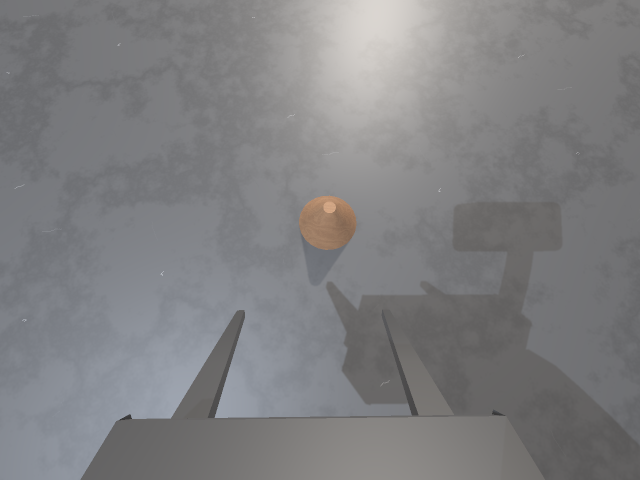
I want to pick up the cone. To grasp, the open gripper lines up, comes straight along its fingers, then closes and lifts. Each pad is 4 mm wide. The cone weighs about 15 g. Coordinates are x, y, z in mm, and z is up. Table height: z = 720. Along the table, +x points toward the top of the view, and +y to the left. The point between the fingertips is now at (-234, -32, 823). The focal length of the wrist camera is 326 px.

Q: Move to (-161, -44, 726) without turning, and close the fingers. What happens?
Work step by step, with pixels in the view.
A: Open fingertips: (289, 231) and (367, 230)
Their height above the table: 6 mm
Way in: clear.
The fingers overlap it by 11 mm from their tips.
They meet a corner or a slope.
That's too steep for friction to hold.
Answer: It slips out of the fingers as they lift.

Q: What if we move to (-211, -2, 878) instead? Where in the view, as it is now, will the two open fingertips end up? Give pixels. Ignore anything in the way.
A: (123, 230) and (319, 230)

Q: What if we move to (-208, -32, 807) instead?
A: (254, 265) and (373, 264)
